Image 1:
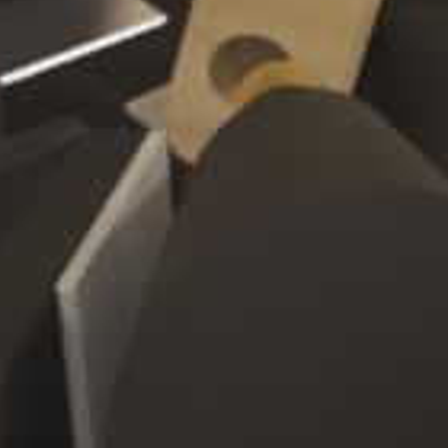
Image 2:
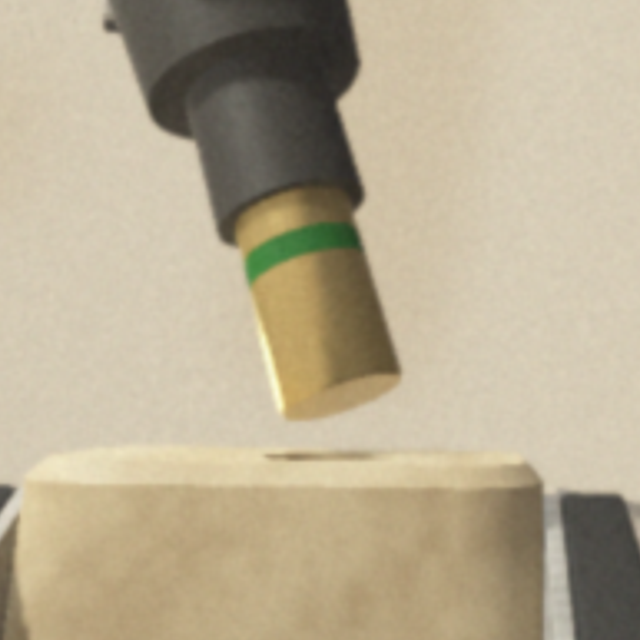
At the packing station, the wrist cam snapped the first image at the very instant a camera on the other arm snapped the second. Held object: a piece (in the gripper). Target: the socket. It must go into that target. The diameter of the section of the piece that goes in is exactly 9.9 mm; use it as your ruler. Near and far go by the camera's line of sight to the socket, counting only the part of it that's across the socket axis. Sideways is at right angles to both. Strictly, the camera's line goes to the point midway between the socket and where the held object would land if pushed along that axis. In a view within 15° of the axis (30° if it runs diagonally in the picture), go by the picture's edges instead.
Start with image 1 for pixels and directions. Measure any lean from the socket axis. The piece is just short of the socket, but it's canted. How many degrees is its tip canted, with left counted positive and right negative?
+9°

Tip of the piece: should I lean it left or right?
Right.

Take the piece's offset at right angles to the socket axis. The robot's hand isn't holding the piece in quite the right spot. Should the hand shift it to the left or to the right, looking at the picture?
It should shift it to the left.

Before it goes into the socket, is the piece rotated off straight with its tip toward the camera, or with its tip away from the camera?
It's rotated with its tip away from the camera.
